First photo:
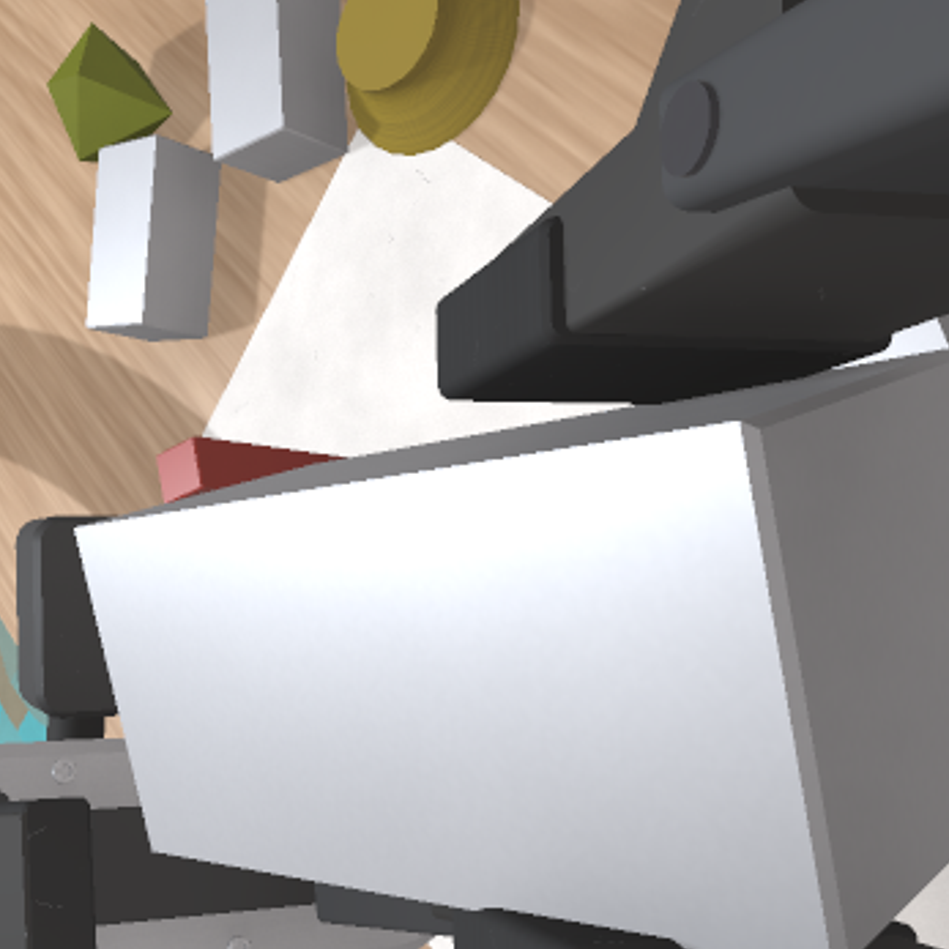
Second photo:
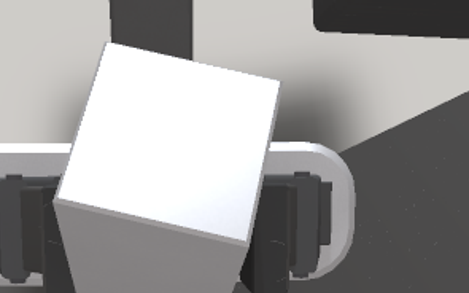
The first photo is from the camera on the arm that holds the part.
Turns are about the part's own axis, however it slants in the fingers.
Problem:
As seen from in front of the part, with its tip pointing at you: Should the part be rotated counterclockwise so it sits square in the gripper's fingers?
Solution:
Yes
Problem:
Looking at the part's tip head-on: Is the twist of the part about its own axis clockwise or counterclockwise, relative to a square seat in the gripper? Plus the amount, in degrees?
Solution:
15.0° clockwise
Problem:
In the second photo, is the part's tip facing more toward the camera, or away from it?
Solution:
Toward
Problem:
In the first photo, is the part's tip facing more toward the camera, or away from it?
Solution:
Away
